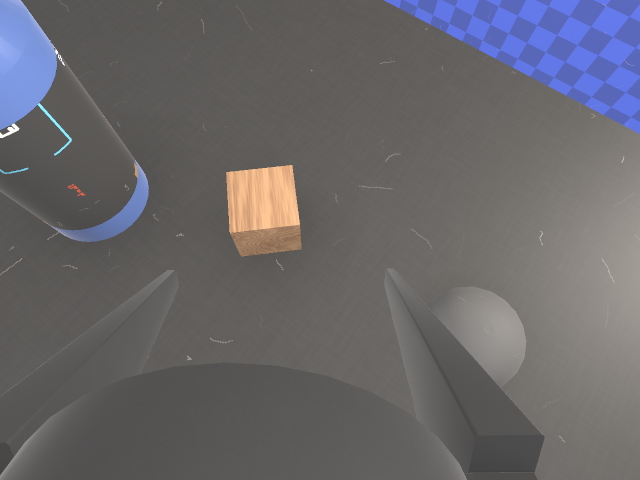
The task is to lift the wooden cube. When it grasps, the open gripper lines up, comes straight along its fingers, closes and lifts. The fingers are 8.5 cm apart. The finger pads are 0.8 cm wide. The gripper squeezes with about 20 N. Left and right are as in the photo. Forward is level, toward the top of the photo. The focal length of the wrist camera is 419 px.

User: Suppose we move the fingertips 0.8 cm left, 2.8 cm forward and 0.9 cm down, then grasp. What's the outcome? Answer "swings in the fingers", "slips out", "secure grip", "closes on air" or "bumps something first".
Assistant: secure grip

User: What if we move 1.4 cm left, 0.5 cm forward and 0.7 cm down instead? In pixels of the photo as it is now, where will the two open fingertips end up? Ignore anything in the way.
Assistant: (150, 270) and (348, 269)

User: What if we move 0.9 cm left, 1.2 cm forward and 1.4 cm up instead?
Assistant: (148, 238) and (367, 237)

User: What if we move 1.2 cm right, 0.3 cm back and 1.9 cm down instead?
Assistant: (216, 296) and (404, 294)

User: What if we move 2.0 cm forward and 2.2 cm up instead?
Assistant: (167, 211) and (391, 210)

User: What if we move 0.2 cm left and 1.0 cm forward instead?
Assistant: (177, 254) and (379, 253)
